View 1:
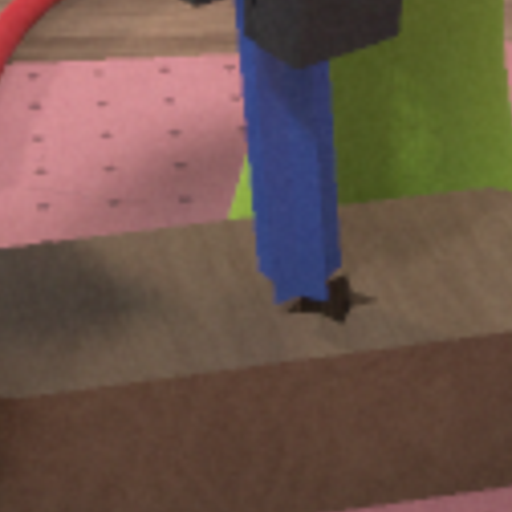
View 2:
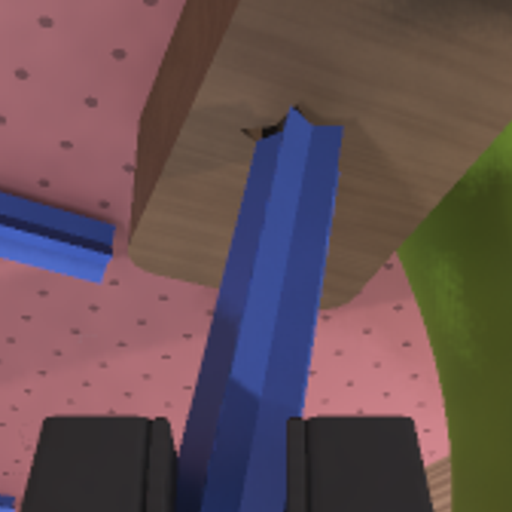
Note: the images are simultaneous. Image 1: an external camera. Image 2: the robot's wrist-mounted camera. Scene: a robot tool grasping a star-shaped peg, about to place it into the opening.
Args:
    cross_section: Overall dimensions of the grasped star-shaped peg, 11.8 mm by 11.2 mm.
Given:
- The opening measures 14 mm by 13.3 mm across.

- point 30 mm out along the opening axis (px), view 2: (293, 333)
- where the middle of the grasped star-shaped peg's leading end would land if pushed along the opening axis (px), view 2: (302, 122)
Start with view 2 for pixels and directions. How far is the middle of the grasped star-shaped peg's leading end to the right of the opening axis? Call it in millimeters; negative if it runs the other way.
2
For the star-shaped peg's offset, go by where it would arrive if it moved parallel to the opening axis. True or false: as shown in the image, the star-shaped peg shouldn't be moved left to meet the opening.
False
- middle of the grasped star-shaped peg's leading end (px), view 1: (300, 278)
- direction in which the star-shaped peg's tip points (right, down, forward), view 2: [0.14, -0.76, 0.63]
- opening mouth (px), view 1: (328, 298)
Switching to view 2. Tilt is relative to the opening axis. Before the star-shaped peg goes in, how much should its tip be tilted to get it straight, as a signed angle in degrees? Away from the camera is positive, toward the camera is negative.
-12°
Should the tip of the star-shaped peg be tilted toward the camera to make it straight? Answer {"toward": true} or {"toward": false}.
{"toward": true}
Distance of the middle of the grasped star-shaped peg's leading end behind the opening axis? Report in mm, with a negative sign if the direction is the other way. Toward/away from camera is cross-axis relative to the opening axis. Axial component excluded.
-4
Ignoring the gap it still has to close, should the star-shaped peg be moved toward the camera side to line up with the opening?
No
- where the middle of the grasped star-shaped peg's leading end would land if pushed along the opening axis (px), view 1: (299, 302)
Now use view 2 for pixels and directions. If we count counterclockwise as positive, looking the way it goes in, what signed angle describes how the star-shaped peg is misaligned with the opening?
22°
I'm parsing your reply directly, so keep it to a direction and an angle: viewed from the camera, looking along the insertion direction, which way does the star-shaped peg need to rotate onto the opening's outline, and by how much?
clockwise 22°
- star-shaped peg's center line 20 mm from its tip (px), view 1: (292, 173)
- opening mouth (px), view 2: (290, 143)
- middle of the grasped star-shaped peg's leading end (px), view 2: (303, 146)
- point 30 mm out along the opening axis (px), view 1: (332, 111)
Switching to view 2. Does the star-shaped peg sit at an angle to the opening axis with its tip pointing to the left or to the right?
right
